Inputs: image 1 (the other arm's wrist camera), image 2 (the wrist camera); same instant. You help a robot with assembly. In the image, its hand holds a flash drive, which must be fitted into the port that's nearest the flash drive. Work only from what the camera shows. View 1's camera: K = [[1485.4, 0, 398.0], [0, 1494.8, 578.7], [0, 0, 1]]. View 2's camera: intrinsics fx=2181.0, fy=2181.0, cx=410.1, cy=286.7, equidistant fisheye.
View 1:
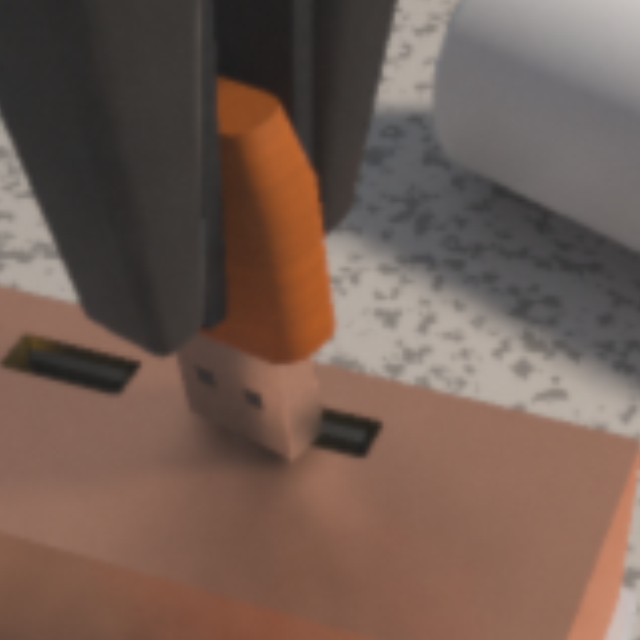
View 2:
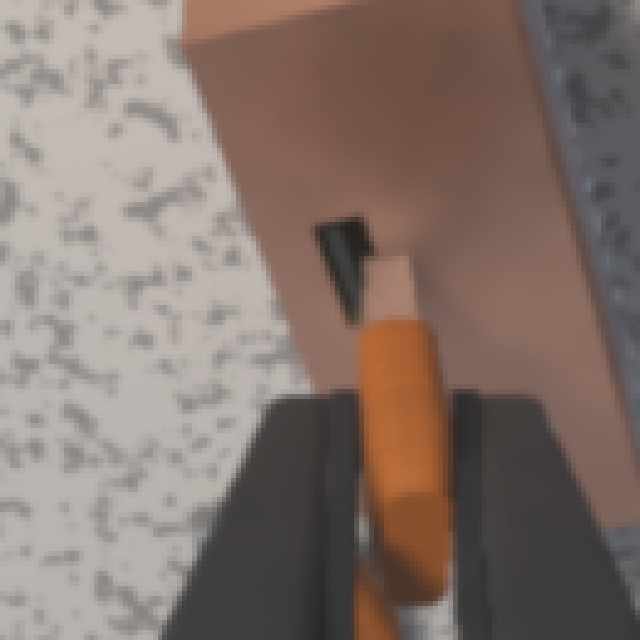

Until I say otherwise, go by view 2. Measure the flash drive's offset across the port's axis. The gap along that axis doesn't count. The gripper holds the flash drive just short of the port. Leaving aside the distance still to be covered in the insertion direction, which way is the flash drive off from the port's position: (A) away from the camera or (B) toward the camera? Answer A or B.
A
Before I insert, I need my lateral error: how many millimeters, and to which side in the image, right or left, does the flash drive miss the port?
3 mm, right
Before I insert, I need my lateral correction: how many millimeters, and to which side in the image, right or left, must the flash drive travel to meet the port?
3 mm, left
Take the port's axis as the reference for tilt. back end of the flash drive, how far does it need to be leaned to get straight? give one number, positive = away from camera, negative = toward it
-3°
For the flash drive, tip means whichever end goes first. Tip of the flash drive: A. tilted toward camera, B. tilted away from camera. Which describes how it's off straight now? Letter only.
A
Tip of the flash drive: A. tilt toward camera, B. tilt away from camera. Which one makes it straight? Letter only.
B
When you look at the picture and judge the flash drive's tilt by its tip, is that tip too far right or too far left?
The tip is too far left.
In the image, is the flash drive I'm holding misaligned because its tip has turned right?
No
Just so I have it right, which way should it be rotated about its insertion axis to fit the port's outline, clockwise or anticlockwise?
Anticlockwise
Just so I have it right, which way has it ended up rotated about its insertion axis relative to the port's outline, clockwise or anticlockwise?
Clockwise
